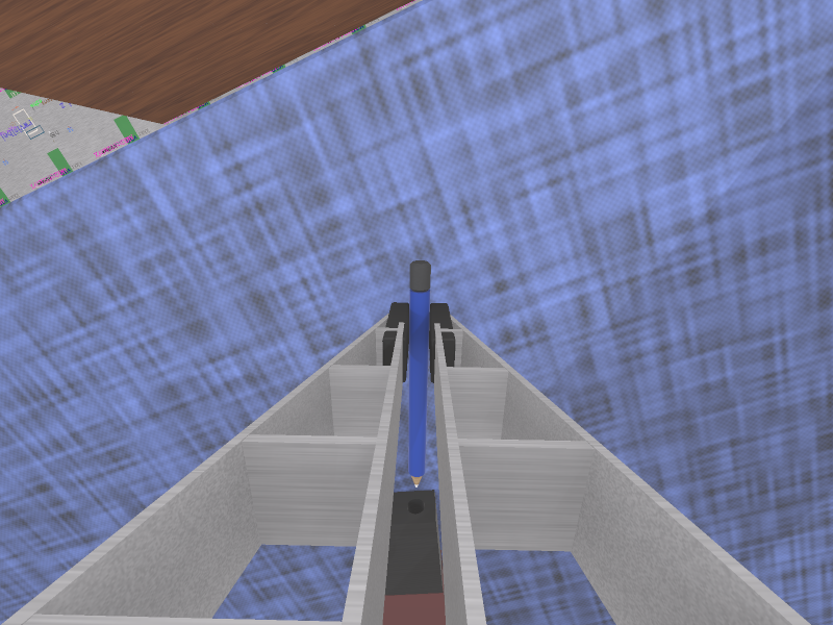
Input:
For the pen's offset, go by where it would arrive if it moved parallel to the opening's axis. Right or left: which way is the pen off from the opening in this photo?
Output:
It's off to the right.
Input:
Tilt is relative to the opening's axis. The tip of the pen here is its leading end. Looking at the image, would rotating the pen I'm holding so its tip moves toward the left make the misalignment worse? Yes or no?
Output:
Yes
